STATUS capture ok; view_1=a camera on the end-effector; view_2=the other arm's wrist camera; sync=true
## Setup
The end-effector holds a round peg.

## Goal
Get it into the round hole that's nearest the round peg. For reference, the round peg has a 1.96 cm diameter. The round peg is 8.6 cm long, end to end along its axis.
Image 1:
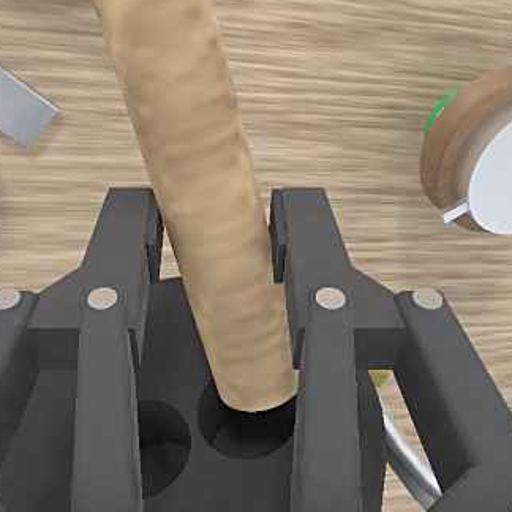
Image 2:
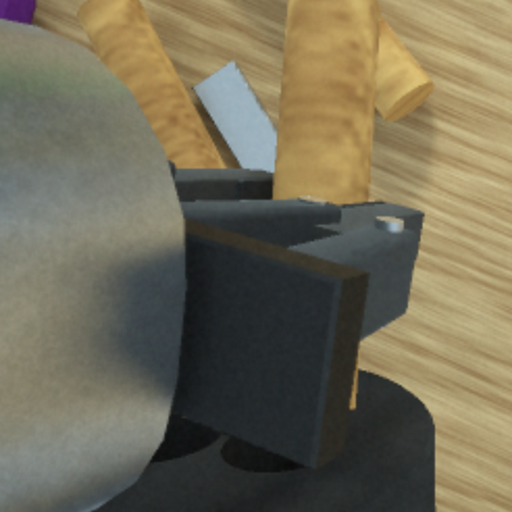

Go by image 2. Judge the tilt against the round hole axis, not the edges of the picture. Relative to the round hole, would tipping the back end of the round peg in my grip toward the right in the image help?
No

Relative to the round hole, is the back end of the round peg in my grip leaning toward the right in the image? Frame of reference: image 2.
Yes

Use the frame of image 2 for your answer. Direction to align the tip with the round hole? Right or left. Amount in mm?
4.7 mm left

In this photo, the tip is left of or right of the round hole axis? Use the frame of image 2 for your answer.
Right

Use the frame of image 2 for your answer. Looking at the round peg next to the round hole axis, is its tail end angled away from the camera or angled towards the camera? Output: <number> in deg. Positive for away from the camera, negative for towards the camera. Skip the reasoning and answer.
19.3

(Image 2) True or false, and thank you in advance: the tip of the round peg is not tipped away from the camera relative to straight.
True
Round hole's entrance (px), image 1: (247,409)
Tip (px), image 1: (260,380)
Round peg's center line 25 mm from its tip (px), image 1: (234,286)
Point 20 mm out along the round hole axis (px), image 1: (236,361)
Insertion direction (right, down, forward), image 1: [0.14, 0.69, 0.71]
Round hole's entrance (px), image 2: (283,443)
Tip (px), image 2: (306,406)
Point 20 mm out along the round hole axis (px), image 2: (278,351)
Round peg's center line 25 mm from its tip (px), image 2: (315,284)
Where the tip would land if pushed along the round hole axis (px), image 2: (307,442)
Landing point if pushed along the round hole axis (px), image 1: (263,397)
